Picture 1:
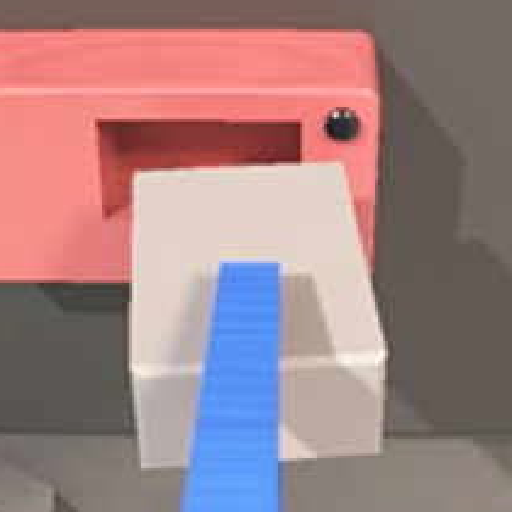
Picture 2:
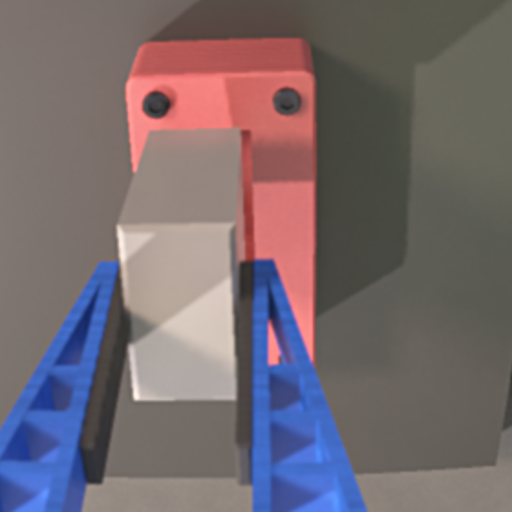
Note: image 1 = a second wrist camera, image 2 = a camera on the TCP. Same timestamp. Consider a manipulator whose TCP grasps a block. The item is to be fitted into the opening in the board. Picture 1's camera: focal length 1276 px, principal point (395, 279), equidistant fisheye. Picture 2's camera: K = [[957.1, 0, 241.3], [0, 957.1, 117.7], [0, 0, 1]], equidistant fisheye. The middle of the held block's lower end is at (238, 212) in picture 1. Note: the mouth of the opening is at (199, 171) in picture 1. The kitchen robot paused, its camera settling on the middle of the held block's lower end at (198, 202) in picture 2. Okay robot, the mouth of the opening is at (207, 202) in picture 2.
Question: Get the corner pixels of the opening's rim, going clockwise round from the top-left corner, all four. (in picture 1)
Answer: (94, 119), (302, 120), (301, 221), (103, 220)

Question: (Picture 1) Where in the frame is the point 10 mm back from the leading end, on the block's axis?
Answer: (242, 252)

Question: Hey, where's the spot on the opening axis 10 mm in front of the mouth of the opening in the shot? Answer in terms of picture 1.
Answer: (194, 208)

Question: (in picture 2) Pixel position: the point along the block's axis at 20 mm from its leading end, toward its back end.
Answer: (191, 249)

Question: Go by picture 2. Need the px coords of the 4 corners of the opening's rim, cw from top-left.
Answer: (156, 132), (250, 129), (255, 267), (167, 268)

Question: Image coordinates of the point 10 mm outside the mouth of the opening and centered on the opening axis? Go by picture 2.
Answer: (205, 227)

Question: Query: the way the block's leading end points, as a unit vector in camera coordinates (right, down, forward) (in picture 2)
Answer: [0.02, -0.31, 0.95]

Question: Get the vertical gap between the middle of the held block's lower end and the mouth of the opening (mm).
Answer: 12.0

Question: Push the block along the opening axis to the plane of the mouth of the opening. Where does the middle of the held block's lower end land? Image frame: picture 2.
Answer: (202, 172)

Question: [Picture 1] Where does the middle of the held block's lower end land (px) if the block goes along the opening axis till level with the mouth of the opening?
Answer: (242, 167)

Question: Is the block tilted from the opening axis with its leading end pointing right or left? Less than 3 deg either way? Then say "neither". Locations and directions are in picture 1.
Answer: left

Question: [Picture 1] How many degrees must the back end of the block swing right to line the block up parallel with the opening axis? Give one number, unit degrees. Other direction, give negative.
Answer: -5.8

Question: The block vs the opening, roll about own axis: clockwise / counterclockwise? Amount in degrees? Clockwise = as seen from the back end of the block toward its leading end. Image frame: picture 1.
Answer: 0.0 deg

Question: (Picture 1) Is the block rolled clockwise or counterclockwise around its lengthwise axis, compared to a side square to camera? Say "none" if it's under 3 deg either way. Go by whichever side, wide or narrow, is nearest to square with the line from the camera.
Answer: clockwise

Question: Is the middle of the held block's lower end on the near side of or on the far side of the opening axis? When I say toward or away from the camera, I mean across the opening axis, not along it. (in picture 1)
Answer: near side

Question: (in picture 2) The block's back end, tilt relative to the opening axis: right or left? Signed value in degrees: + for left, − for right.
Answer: 0.7

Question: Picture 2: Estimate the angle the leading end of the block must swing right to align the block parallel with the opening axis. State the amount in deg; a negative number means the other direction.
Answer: -0.7
